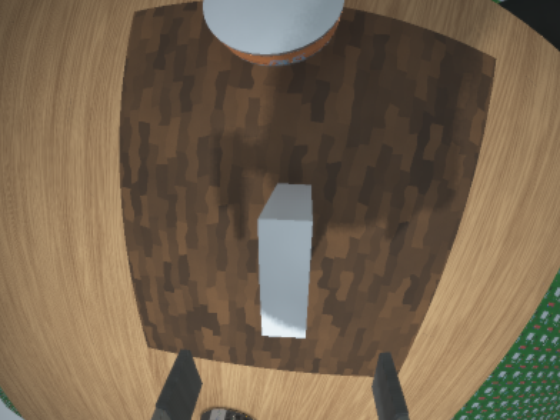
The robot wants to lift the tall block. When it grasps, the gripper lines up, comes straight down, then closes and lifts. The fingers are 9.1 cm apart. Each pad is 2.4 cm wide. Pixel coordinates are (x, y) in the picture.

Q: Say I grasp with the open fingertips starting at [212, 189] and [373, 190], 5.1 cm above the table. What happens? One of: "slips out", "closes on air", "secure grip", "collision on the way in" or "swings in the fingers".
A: secure grip
